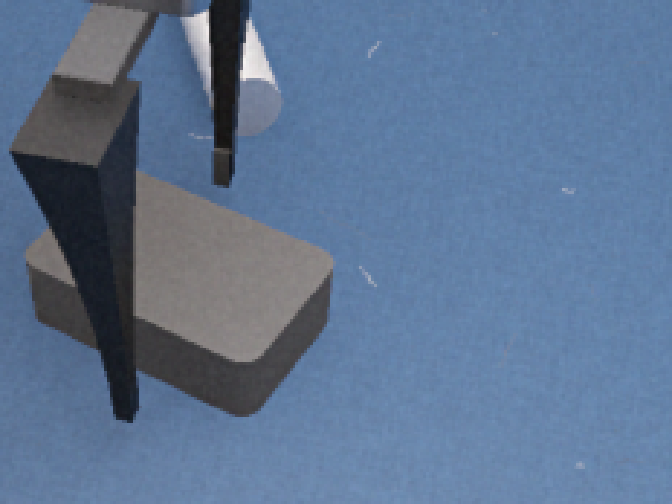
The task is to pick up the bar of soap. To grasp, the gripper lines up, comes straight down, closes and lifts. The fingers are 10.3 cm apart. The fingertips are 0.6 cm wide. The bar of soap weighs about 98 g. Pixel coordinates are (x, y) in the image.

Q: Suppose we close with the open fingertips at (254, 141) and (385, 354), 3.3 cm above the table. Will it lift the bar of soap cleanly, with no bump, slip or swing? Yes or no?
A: No
